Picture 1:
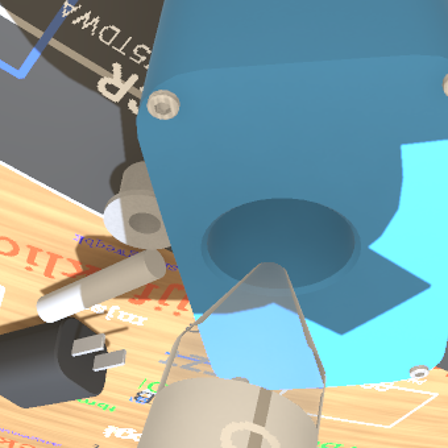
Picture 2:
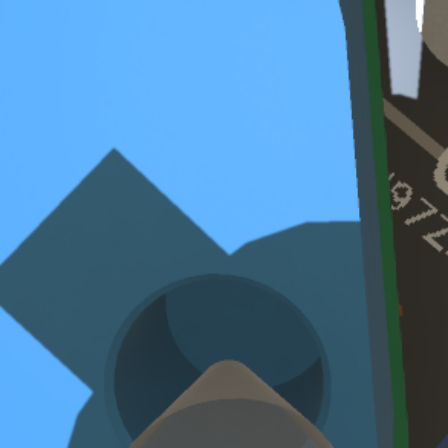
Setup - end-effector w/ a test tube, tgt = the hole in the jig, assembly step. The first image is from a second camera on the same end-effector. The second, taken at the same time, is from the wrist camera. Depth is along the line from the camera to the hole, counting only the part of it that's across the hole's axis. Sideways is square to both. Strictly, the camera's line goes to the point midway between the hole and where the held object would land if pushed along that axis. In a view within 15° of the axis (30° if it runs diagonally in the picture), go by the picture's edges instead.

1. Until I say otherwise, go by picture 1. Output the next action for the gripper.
Swing the test tube's back end 10° right and 9° away from the camera, pivoting on its tip. Shift the test tube 2 mm right and 2 mm toward the camera. Then push it straight in.
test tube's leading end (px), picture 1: (270, 274)
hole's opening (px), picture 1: (281, 251)
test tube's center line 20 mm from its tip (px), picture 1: (250, 359)
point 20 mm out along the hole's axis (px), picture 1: (282, 346)
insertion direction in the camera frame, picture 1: [-0.02, -0.63, 0.78]
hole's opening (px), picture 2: (217, 386)
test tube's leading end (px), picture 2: (227, 382)
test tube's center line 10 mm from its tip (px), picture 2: (227, 432)
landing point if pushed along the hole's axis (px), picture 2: (232, 370)
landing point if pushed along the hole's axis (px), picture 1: (270, 258)
